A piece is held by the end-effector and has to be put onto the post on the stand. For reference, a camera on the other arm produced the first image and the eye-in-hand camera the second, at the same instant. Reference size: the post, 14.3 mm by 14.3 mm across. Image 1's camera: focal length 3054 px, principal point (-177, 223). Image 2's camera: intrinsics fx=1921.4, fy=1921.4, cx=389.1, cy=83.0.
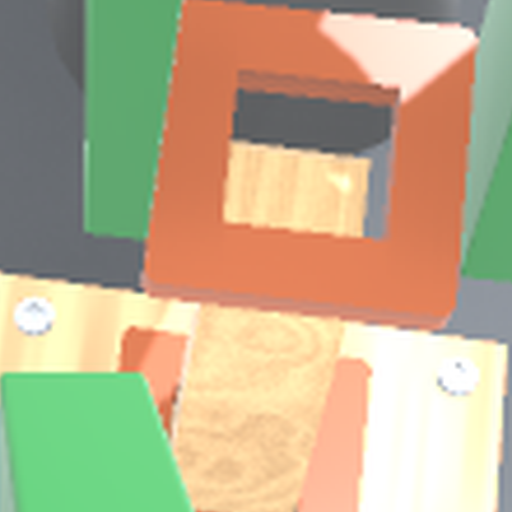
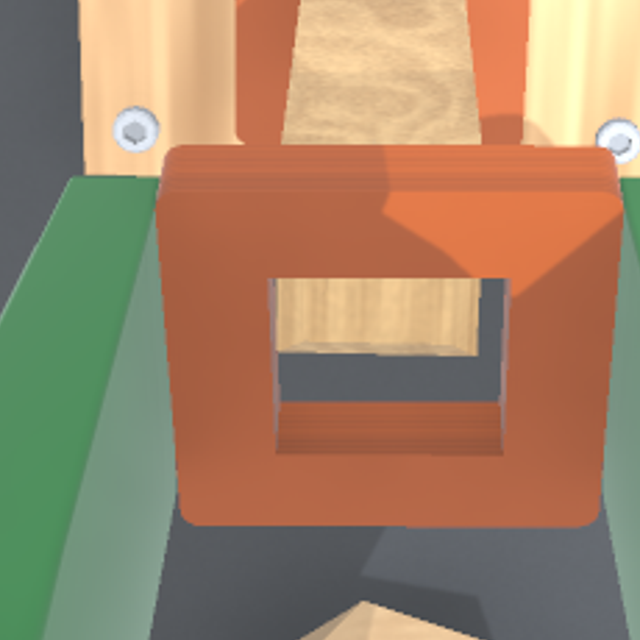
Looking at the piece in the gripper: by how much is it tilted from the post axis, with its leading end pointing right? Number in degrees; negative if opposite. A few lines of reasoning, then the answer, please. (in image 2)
Leading end at (389, 317)
10 mm back along its center line: (389, 421)
If it were straight, that would be at (389, 394)
The difference has a component of 0.3 px left
At about 16.12 px/mm, that's 0.3 / 16.12 = 0.0 mm
Its tail end leans asin(0.0 / 10) = 0° that way
Answer: 0
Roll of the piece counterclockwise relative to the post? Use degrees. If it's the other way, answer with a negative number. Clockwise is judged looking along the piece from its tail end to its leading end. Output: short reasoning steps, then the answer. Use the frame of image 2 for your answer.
Across its leading end, its midline runs from (176, 316) to (603, 317)
Matched to the post, that would run from (175, 312) to (603, 321)
So it's rolled about 1° counterclockwise
Answer: 1
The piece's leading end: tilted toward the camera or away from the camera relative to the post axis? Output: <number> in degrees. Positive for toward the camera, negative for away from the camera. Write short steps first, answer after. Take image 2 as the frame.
If it were straight, the piece would be seen about 28° from end-on
It's seen about 40° from end-on
Its tail end leans 40 - 28 = 12° away from the camera, so its leading end points toward the camera
Answer: 12
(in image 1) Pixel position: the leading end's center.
(306, 171)
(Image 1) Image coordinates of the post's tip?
(291, 201)
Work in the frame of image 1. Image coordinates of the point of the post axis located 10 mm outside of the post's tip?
(304, 147)
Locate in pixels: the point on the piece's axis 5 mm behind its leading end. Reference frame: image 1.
(311, 154)
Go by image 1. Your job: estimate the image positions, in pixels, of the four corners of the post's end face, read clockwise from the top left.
(243, 148), (350, 163), (340, 255), (232, 240)
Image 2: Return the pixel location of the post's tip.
(379, 277)
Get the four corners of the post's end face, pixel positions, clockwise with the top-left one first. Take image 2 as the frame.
(305, 208), (456, 211), (450, 344), (304, 341)
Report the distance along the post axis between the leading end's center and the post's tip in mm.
5.7 mm
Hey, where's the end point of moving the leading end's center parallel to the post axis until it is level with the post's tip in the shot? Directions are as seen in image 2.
(389, 277)
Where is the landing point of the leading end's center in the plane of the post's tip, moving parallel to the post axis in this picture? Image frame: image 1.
(299, 202)
